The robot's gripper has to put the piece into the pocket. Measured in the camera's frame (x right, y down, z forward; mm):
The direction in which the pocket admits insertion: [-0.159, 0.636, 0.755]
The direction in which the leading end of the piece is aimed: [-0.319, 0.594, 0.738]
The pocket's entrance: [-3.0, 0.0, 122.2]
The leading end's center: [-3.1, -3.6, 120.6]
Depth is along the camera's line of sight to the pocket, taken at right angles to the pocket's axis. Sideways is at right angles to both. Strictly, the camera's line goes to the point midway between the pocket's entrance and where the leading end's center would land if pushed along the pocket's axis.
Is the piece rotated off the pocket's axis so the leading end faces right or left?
left
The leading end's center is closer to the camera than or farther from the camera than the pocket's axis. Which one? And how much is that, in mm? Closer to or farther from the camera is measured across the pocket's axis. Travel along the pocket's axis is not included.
1.6 mm farther
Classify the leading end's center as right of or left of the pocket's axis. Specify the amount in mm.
0.9 mm left
